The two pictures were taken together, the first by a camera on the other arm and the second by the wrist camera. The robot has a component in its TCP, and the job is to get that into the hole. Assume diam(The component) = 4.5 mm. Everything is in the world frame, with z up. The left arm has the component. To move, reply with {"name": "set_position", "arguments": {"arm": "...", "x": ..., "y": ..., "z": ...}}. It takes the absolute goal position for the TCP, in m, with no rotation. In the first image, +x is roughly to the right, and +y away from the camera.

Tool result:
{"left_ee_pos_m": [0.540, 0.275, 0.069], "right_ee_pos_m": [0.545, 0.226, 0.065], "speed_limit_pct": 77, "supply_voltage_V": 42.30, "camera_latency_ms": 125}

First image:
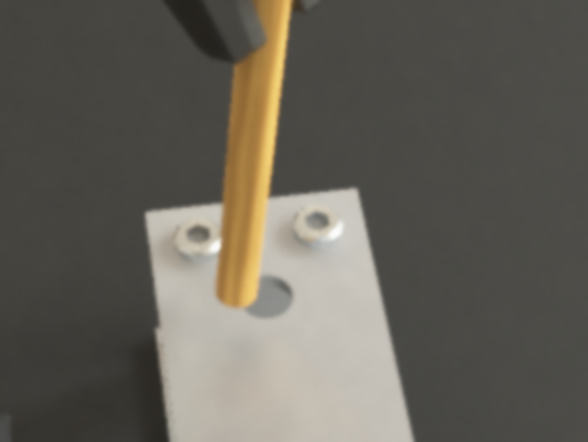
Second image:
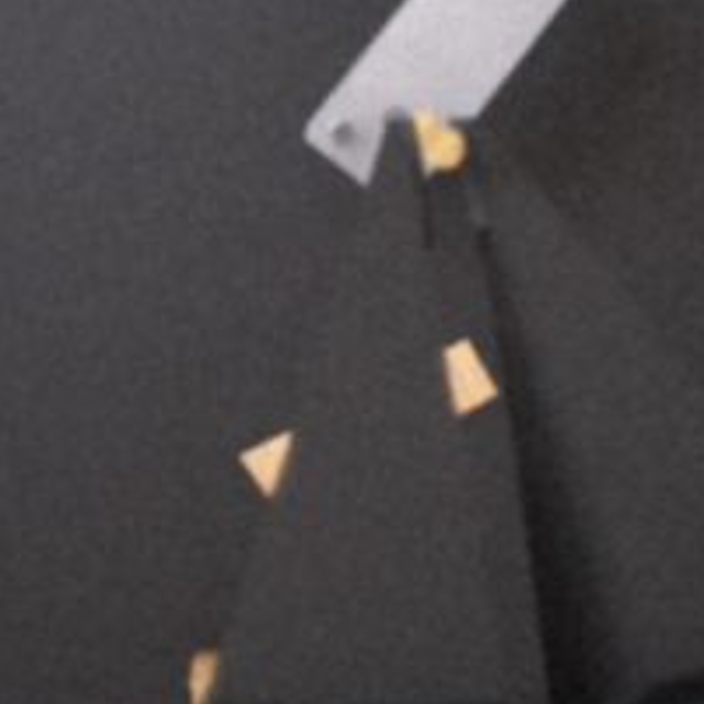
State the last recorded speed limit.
77%
